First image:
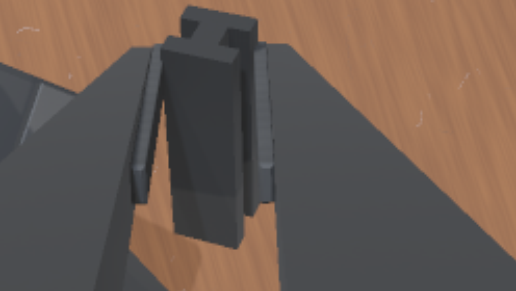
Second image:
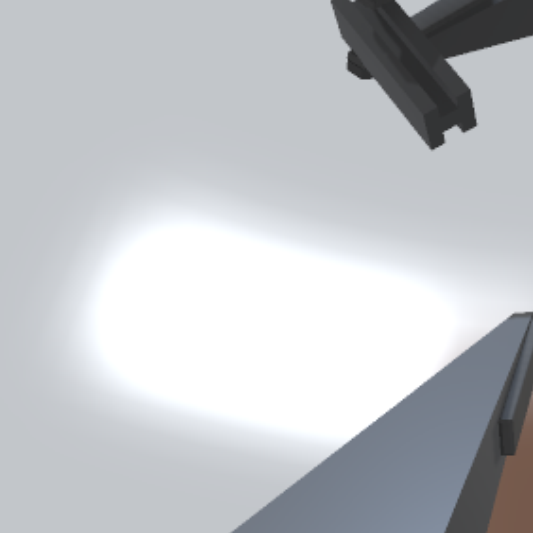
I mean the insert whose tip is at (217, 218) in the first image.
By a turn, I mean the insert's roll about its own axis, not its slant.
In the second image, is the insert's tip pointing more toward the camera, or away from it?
toward
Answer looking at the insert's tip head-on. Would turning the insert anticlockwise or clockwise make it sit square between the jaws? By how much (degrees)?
clockwise, 20 deg
